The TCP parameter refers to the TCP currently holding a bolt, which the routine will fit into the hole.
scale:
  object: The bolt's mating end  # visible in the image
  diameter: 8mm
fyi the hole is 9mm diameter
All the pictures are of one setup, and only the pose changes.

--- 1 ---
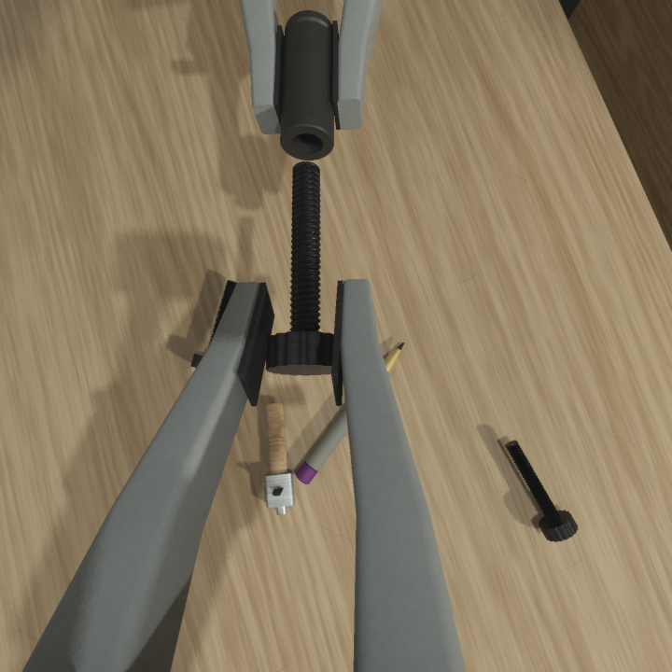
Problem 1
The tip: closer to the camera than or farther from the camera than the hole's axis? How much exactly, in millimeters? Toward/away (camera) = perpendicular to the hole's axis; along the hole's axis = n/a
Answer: 0.4 mm closer
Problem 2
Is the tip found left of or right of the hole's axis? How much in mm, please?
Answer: 0.1 mm left
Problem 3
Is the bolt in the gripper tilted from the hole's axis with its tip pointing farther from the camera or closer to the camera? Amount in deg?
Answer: 0 degrees
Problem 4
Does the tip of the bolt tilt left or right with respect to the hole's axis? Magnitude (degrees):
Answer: 1 degree left
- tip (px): (306, 169)
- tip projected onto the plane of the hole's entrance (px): (307, 143)

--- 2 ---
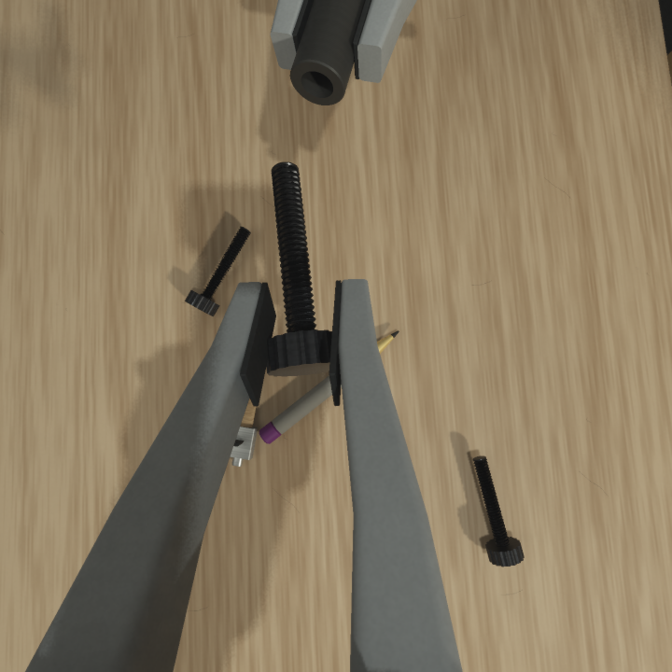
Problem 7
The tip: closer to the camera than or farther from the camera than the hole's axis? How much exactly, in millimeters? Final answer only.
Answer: 8.9 mm farther
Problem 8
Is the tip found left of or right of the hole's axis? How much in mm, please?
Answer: 1.4 mm left
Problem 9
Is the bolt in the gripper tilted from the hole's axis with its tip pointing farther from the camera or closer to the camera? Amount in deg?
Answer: 8 degrees farther
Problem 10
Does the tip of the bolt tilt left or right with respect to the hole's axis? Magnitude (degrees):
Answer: 20 degrees left
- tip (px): (285, 169)
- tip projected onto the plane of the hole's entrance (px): (305, 103)

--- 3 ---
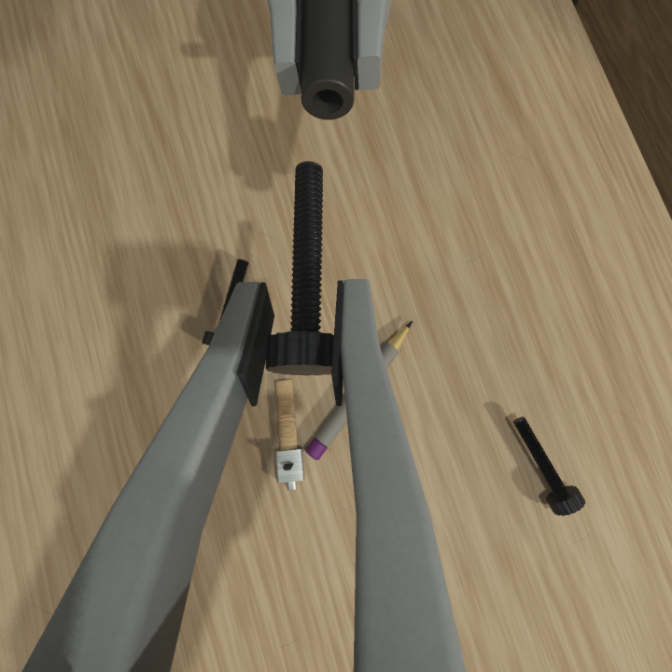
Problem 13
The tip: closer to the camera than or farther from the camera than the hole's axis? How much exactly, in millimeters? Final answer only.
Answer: 0.5 mm farther
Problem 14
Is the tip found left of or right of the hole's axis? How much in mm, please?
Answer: 4.9 mm left
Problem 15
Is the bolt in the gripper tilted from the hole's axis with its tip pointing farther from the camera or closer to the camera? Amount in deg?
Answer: 0 degrees
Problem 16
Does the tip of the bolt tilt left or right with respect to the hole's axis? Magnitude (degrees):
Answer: 0 degrees
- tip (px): (309, 169)
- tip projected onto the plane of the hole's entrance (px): (310, 102)

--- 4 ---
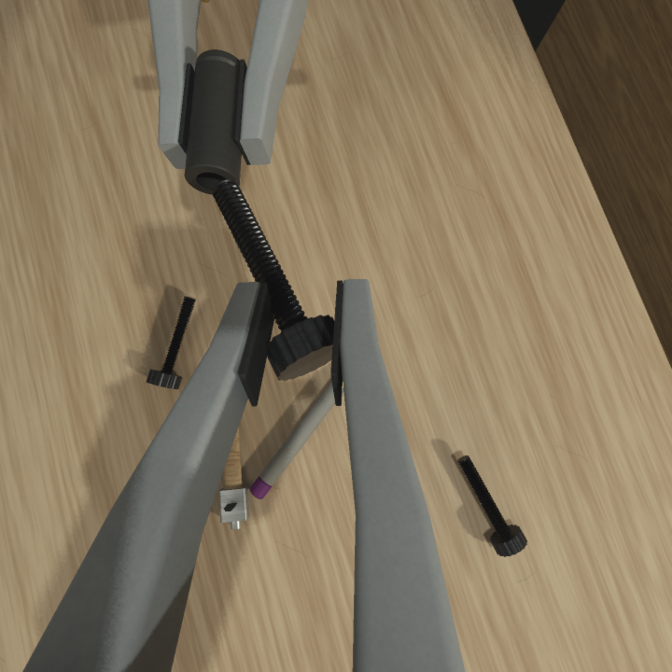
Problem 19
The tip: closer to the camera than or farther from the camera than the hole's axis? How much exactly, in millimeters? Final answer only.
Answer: 3.7 mm closer
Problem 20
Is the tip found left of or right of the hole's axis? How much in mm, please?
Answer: 3.5 mm right
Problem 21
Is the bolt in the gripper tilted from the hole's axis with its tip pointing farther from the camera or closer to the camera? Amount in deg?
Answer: 12 degrees farther
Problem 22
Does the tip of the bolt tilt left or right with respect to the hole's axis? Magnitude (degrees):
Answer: 25 degrees left
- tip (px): (224, 188)
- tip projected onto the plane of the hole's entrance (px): (225, 176)

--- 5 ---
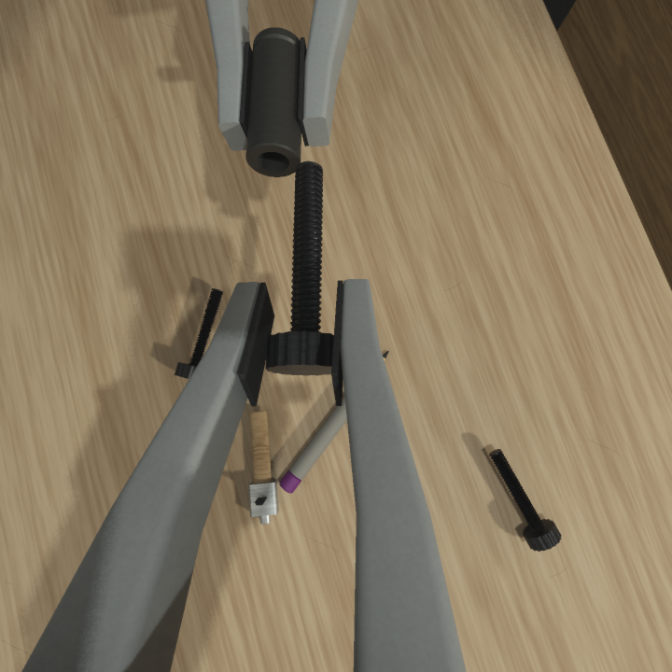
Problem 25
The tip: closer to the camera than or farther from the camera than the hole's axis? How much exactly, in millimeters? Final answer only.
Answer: 2.7 mm closer
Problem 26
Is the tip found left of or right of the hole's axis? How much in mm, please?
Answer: 10.1 mm right
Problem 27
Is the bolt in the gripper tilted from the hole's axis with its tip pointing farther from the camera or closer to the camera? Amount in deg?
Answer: 0 degrees
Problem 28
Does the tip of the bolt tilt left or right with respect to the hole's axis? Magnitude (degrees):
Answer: 0 degrees
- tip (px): (309, 169)
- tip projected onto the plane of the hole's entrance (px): (309, 159)

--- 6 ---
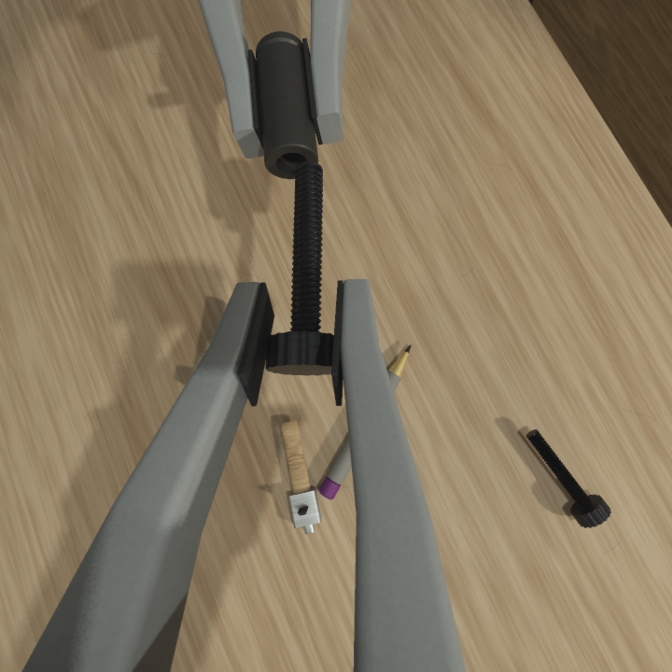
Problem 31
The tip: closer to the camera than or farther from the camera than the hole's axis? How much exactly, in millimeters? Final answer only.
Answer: 1.5 mm closer
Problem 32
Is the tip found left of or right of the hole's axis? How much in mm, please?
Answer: 4.7 mm right
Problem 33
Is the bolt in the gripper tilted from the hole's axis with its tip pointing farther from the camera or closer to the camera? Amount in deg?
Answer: 1 degree closer
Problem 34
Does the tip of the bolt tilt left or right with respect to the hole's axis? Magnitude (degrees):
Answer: 7 degrees right
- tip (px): (309, 169)
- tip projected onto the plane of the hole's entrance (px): (308, 158)

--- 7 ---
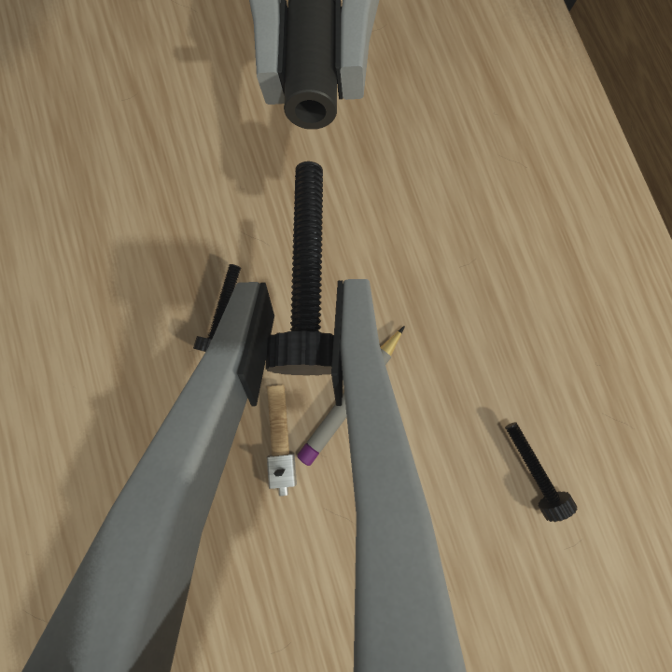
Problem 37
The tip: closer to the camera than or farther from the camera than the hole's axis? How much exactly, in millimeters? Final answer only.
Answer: 0.0 mm
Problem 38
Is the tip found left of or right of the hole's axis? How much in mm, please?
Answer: 0.0 mm
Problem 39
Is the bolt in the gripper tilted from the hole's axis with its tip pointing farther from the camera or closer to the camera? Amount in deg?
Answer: 0 degrees
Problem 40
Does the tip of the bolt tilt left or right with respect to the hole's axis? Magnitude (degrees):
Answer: 0 degrees
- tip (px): (309, 169)
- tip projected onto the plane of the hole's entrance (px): (310, 111)

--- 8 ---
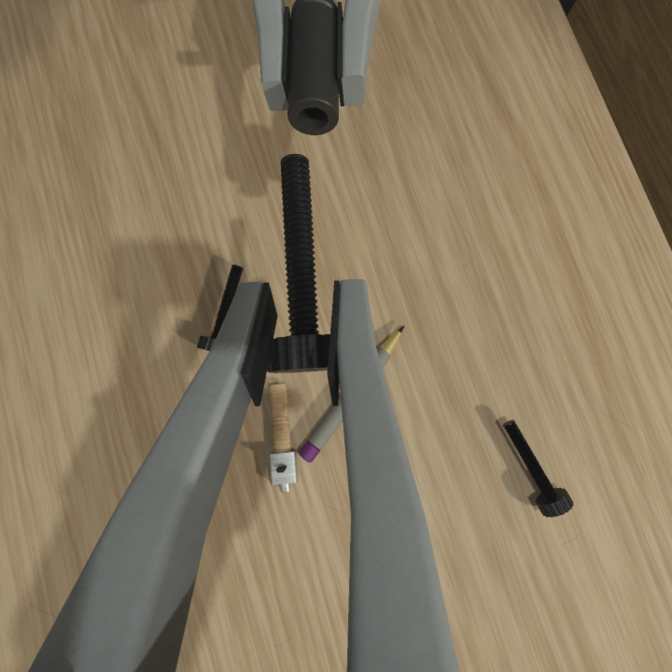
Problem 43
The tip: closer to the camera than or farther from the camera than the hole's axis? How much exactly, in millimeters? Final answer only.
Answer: 7.7 mm closer
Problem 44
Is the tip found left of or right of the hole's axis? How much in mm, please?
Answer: 4.9 mm left
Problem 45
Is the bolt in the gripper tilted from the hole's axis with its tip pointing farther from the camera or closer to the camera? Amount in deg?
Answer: 5 degrees closer
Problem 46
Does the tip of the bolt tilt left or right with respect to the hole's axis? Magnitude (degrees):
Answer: 4 degrees left
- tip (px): (294, 161)
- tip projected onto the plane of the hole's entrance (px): (296, 97)
